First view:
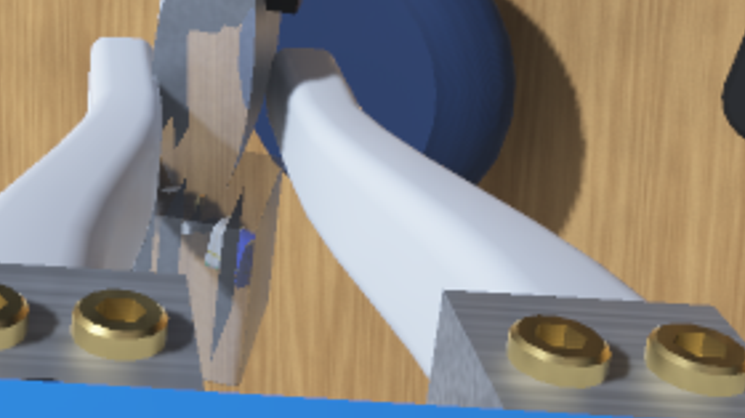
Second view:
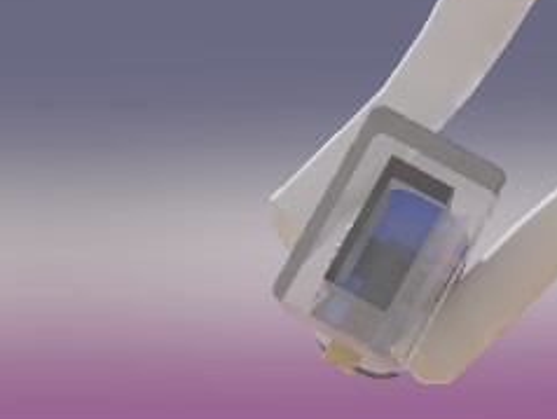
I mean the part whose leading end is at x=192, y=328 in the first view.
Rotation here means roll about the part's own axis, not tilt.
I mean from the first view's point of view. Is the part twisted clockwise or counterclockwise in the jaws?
clockwise
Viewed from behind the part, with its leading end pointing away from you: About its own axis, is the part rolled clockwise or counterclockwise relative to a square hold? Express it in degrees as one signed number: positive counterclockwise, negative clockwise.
-16
